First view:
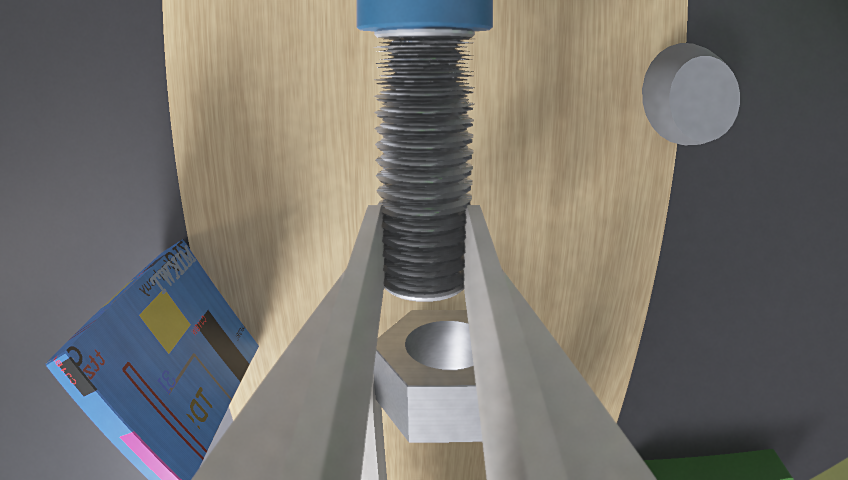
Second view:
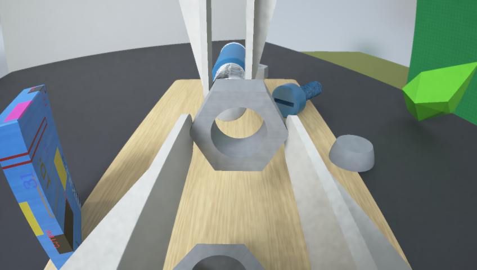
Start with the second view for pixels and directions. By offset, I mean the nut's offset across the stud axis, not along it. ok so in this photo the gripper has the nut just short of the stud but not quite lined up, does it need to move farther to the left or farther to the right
farther to the left

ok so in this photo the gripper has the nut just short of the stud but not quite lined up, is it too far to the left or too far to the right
too far to the right

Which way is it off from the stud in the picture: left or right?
Right
